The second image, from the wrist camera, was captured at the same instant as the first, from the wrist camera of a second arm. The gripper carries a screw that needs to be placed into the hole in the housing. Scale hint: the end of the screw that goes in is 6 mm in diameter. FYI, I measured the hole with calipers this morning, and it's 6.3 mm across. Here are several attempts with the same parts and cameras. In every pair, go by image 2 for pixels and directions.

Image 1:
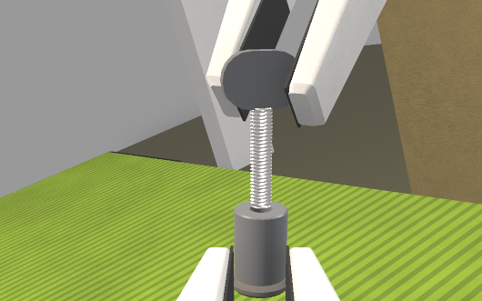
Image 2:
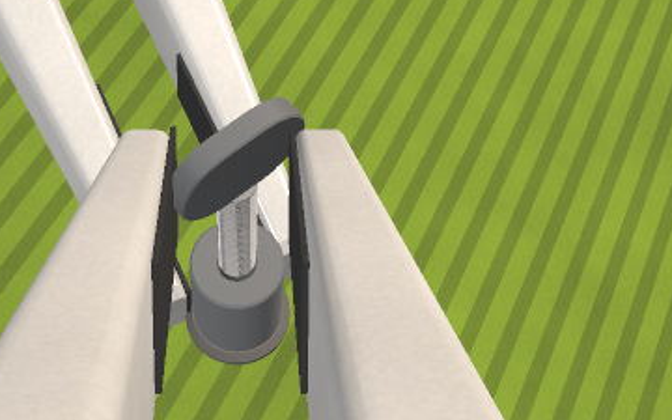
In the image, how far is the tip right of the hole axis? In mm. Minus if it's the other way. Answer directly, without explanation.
0.0
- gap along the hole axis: 0.9 mm

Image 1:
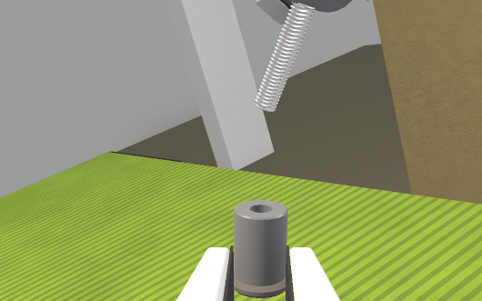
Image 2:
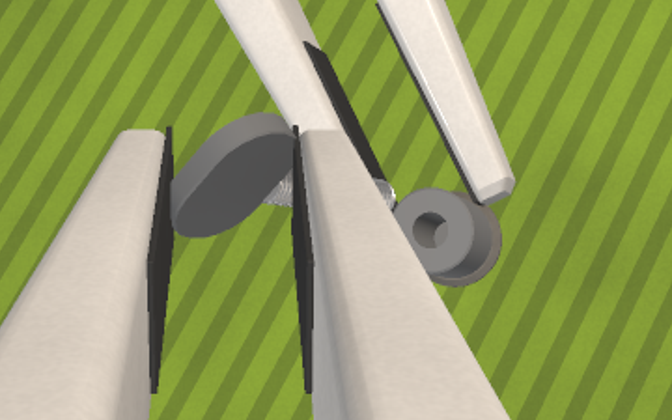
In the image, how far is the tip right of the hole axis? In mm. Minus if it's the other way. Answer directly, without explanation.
-1.8
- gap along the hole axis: 29.3 mm

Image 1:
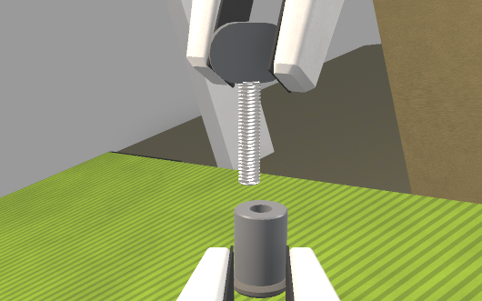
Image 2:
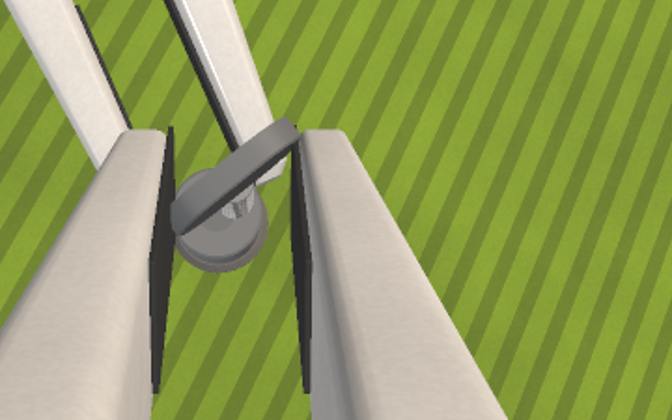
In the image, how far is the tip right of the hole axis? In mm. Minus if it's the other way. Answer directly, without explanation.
3.1
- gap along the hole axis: 7.7 mm
